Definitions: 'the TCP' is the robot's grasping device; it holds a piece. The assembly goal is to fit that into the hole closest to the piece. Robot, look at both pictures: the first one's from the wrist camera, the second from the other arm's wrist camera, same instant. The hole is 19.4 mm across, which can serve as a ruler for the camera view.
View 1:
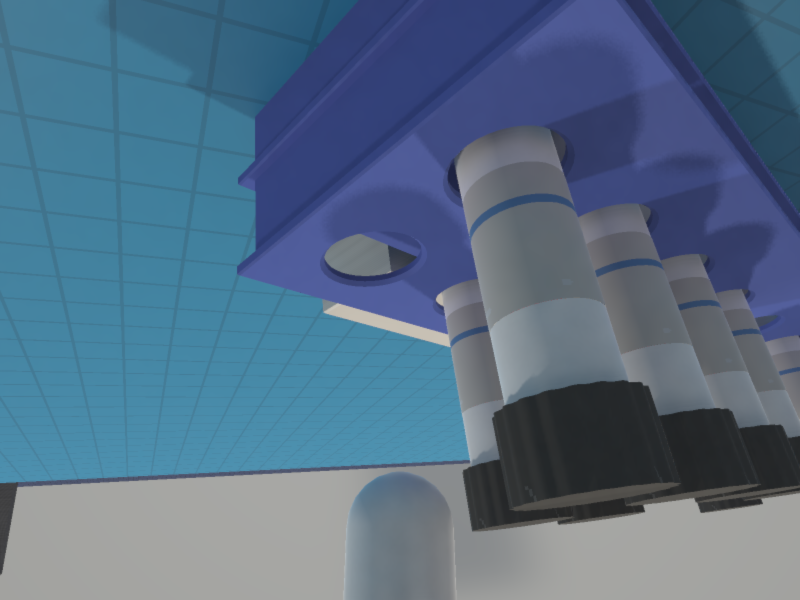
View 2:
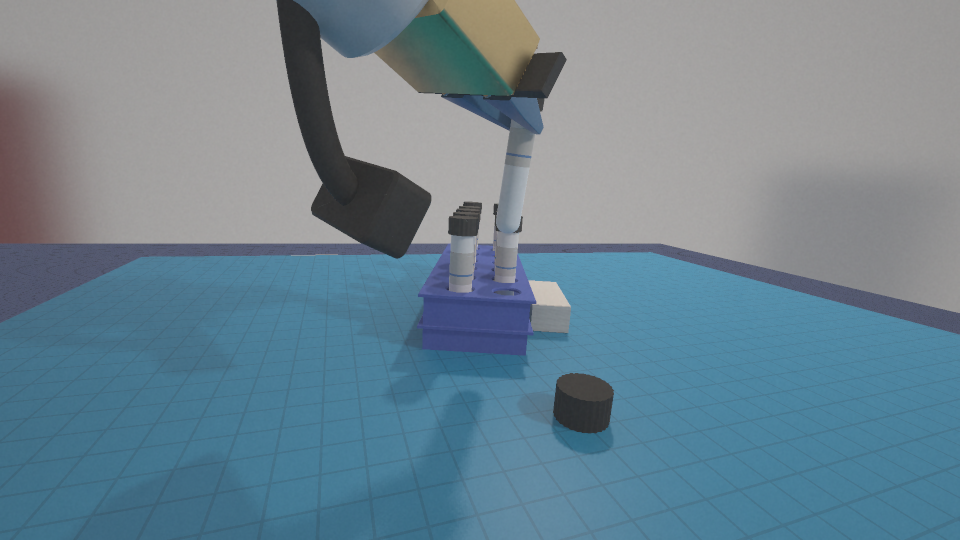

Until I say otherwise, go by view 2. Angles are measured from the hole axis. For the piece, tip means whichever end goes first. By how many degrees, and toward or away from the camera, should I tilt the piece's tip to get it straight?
5 degrees, toward the camera.
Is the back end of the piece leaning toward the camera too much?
Yes
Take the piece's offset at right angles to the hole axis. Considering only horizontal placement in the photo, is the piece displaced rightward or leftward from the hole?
It's displaced leftward.
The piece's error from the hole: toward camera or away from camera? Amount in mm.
Toward camera, 3.4 mm.
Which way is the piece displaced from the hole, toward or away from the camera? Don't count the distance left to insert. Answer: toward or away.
toward
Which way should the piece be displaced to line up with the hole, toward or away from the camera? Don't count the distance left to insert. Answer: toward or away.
away
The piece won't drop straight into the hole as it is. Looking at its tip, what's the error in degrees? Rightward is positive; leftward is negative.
-5°
